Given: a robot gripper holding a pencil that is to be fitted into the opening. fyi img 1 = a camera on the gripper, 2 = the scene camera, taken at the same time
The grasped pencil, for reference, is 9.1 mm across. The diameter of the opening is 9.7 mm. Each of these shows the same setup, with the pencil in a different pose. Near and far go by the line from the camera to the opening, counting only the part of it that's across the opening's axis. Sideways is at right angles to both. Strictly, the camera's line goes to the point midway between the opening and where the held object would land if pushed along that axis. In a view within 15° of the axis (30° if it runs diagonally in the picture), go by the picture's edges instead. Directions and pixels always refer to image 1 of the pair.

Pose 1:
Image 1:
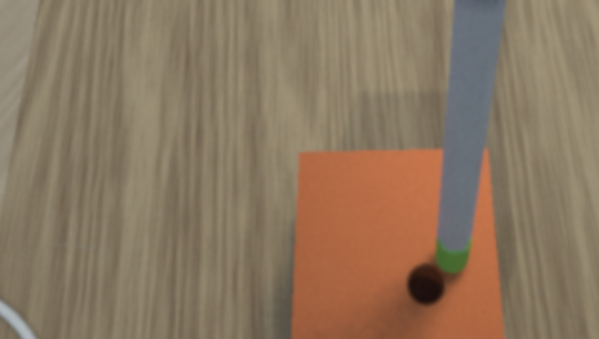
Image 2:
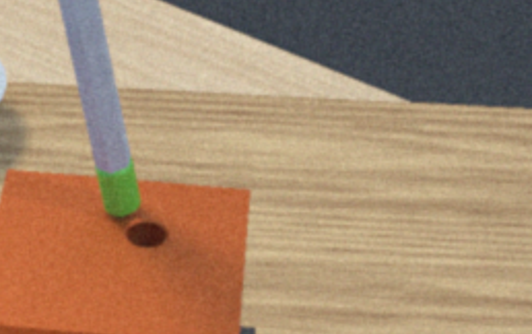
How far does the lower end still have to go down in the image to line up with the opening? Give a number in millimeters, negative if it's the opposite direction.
6.5
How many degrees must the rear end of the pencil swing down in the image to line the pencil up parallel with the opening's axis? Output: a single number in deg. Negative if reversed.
10.8
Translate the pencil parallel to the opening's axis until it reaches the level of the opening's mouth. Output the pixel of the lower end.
[451, 258]

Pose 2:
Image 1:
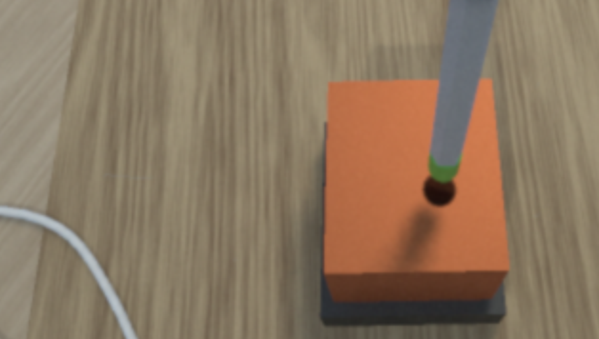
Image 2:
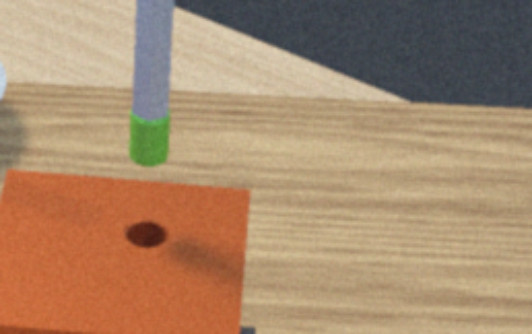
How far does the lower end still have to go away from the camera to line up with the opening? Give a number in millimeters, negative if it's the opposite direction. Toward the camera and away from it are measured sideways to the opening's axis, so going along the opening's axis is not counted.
-0.2
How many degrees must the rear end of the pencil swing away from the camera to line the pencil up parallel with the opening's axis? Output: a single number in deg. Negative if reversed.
0.1
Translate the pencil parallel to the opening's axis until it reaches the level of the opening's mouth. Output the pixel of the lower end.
[439, 189]

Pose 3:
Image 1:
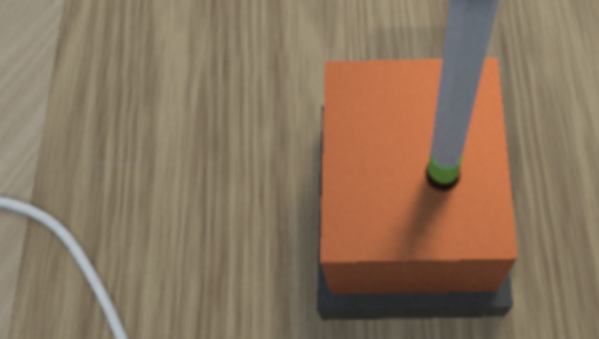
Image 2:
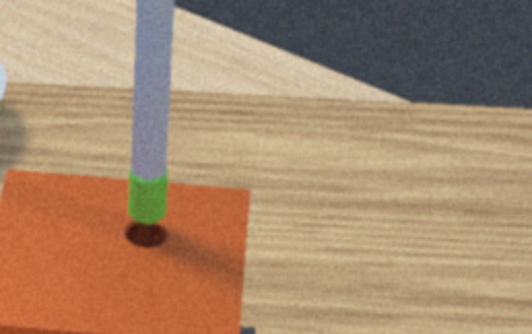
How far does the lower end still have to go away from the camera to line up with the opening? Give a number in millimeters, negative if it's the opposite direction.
0.0
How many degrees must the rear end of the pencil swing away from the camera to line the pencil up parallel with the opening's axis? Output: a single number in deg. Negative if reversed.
0.0
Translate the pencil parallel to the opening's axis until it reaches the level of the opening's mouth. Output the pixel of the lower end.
[442, 173]

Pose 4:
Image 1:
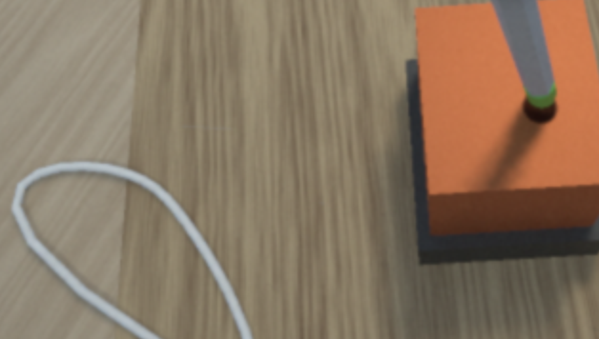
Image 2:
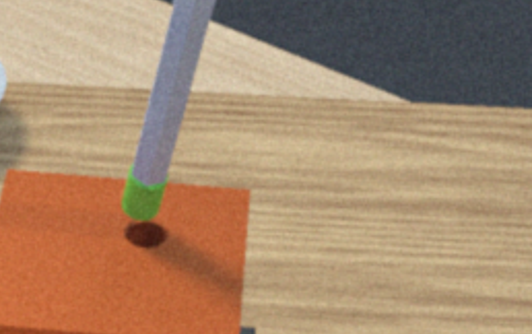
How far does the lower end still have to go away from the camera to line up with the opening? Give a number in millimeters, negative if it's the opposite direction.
-1.6
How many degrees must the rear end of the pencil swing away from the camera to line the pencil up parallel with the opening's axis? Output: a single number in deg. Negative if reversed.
12.4
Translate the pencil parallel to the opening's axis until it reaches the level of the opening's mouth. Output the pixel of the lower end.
[538, 101]
